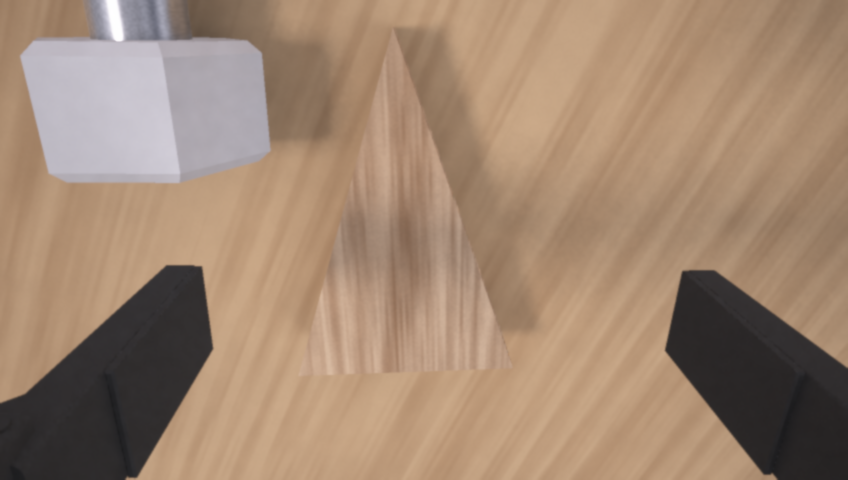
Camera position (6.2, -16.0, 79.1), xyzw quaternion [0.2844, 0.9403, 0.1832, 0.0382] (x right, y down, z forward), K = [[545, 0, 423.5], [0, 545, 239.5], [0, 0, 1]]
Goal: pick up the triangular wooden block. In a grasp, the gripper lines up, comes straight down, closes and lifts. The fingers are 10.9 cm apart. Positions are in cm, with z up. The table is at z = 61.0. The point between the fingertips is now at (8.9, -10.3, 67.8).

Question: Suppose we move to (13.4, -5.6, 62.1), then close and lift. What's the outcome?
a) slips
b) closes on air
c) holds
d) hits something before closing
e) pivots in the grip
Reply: b
